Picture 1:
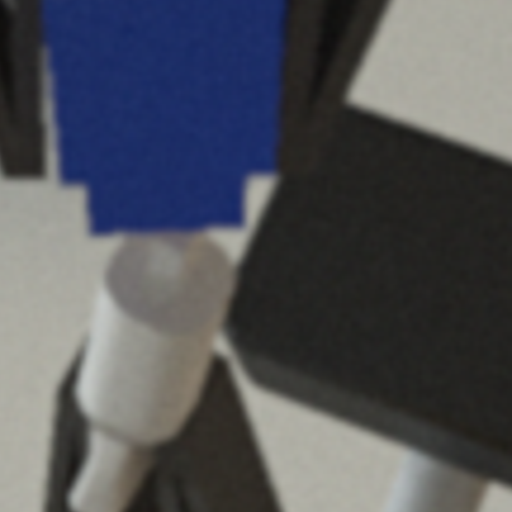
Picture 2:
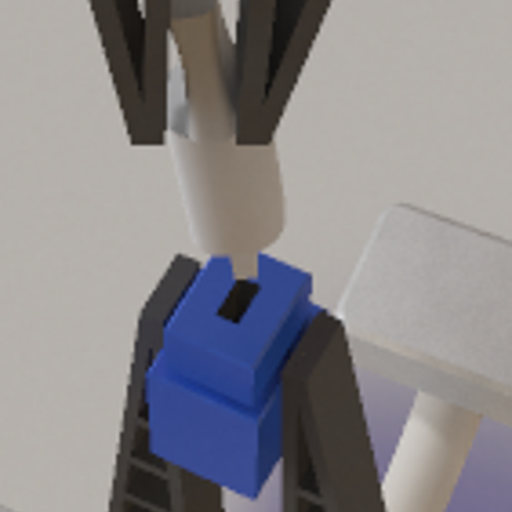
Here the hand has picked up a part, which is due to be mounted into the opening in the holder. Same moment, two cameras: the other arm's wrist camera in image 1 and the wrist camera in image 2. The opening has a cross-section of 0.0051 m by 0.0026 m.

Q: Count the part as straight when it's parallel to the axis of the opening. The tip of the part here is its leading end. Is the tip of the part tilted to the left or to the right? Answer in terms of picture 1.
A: The tip is tilted to the right.
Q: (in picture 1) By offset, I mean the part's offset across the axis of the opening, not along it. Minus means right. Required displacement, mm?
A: 1.3 mm
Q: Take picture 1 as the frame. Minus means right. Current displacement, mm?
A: -1.3 mm
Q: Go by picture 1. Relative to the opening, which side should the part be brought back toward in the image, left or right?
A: Left
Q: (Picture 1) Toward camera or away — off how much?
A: 1.2 mm away from the camera.
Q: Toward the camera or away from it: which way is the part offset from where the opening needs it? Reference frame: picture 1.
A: Away
